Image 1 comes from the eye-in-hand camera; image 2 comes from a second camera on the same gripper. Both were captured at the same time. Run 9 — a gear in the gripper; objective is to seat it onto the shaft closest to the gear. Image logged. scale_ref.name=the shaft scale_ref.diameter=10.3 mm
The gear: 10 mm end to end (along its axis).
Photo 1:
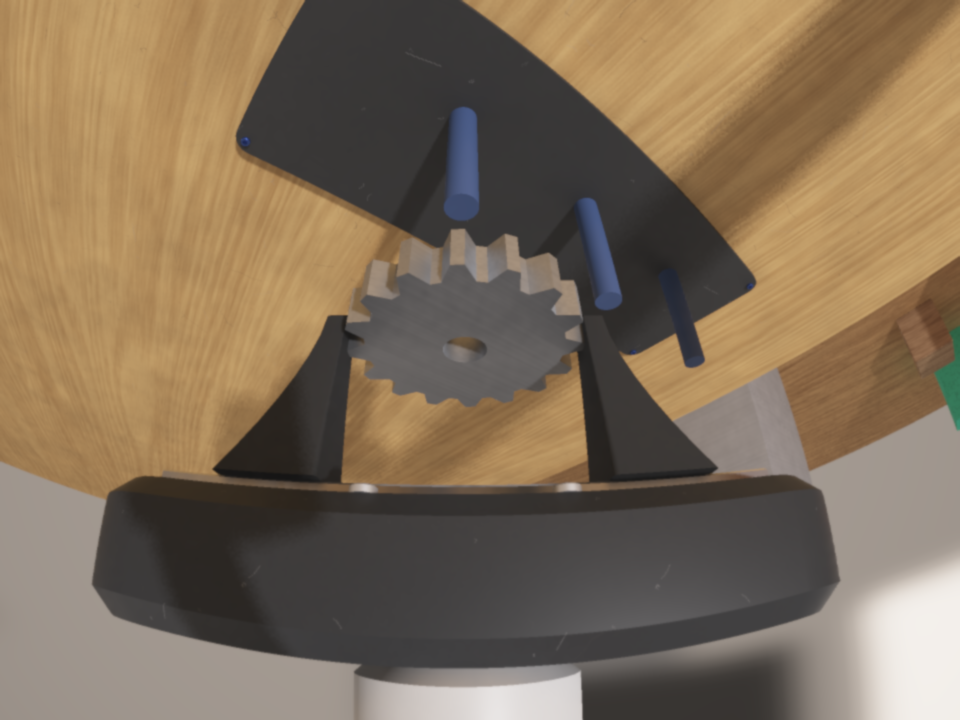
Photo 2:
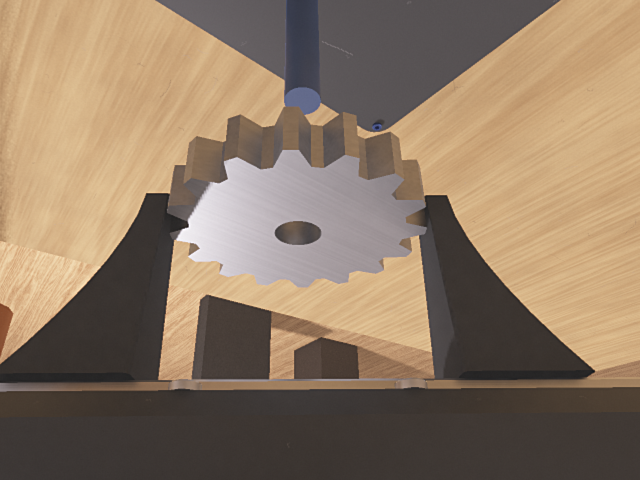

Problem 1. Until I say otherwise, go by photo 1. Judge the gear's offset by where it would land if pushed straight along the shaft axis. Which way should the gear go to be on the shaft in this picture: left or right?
left

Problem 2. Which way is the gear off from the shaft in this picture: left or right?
right

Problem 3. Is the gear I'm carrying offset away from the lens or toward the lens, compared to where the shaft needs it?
It's offset away from the lens.

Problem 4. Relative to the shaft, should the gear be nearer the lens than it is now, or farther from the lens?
Nearer
